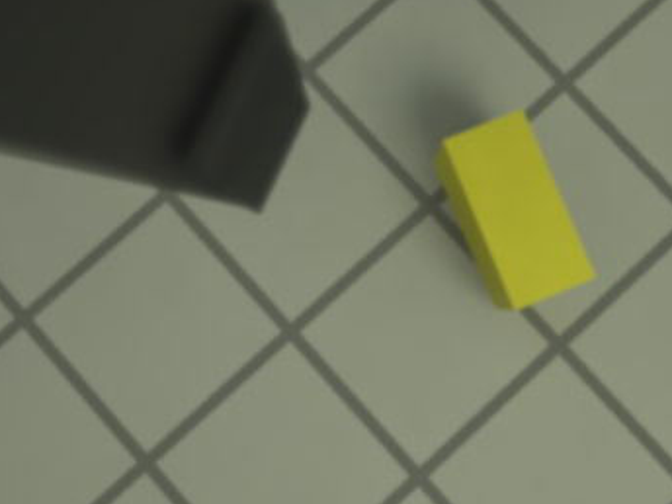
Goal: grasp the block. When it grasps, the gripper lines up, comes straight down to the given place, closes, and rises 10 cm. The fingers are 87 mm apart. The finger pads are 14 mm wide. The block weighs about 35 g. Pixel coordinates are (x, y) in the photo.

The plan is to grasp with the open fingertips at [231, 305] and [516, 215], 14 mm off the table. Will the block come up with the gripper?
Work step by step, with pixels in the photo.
Way in: a finger hits the block at [523, 184].
Answer: No
